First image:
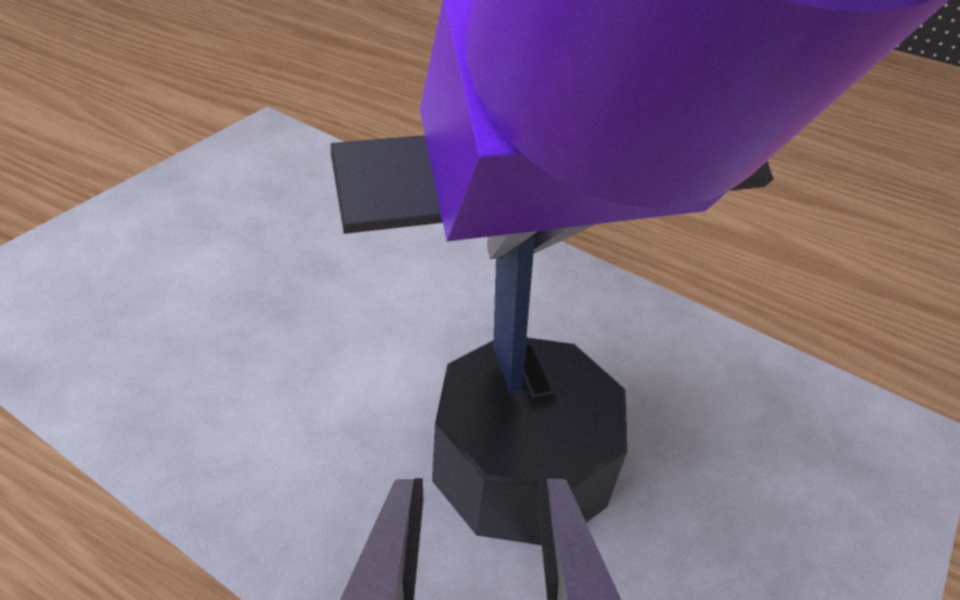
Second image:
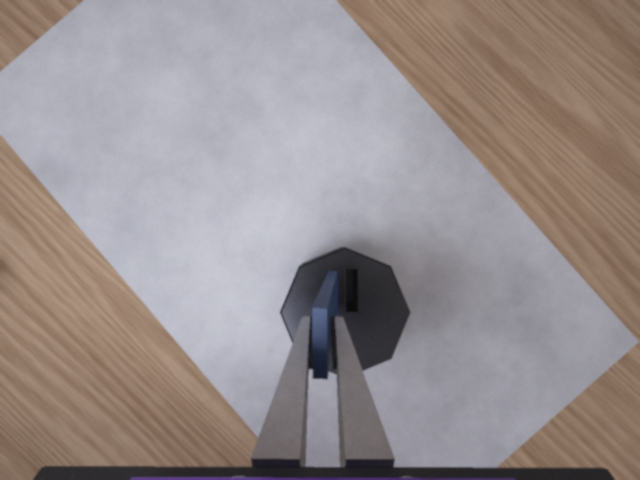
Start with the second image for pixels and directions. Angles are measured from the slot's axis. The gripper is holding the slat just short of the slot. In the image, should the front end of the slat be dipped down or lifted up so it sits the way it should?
down
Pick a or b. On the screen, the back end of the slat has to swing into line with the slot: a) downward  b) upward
b
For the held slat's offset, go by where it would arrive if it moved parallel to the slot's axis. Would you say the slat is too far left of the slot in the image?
Yes
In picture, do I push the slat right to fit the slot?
Yes
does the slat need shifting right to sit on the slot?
yes
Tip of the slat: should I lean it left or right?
Left.
